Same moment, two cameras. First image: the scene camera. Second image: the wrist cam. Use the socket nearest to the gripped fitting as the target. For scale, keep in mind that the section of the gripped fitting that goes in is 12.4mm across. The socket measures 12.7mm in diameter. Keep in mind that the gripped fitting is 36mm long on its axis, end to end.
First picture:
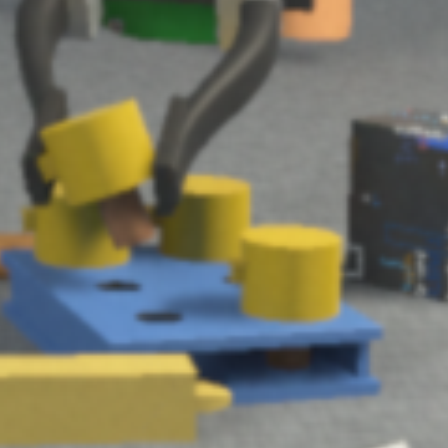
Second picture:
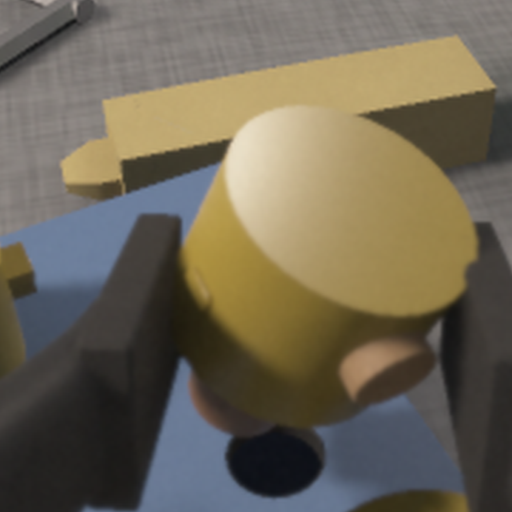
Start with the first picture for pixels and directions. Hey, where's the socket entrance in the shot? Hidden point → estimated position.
[118, 286]
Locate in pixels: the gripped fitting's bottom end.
[135, 242]
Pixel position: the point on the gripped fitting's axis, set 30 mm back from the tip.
[95, 137]
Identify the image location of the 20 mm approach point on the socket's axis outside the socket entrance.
[117, 215]
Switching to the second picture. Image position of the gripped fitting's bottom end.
[234, 395]
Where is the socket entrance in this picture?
[275, 455]
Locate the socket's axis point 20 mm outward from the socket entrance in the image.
[275, 361]
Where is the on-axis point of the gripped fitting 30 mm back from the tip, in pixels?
[332, 241]
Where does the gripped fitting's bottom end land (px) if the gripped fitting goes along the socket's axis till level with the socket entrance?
[237, 453]
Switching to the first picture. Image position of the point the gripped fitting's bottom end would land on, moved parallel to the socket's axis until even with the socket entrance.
[136, 287]
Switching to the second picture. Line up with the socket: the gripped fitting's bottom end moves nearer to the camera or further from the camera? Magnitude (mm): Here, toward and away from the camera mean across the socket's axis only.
Nearer, 0.6 mm
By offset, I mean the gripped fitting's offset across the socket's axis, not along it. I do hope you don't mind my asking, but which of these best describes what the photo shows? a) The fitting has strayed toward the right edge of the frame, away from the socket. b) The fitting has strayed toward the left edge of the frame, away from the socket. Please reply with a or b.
b
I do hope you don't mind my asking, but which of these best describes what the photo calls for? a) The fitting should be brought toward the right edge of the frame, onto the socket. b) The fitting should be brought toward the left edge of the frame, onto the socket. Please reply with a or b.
a
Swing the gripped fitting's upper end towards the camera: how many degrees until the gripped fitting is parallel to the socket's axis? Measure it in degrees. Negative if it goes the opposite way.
-3
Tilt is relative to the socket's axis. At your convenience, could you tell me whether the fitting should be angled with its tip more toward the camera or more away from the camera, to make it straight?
Toward
